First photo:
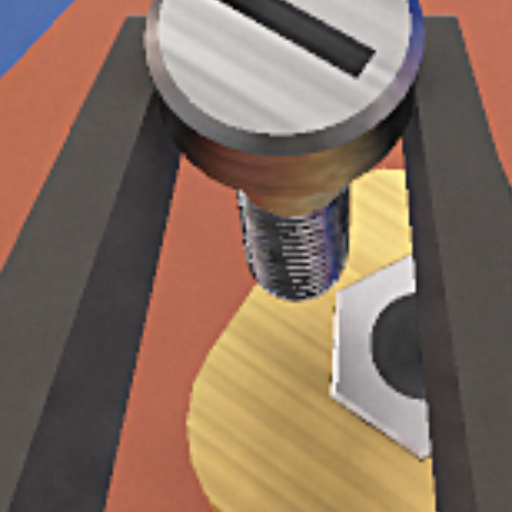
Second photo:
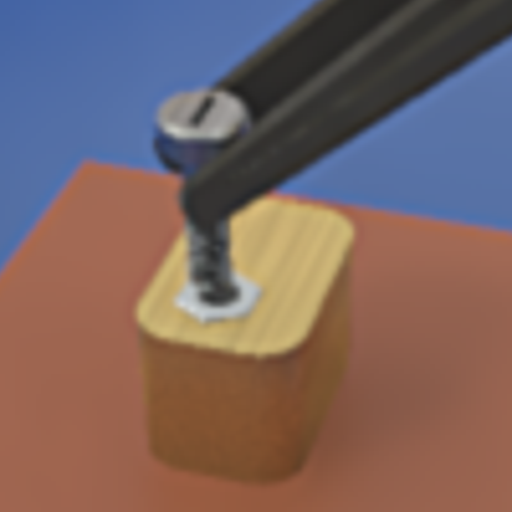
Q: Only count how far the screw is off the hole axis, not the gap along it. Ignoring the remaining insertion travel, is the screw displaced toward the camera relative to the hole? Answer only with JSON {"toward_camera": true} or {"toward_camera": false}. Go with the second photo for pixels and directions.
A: {"toward_camera": true}

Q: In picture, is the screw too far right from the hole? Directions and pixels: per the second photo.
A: No

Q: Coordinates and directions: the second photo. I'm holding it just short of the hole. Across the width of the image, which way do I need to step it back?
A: To the right.
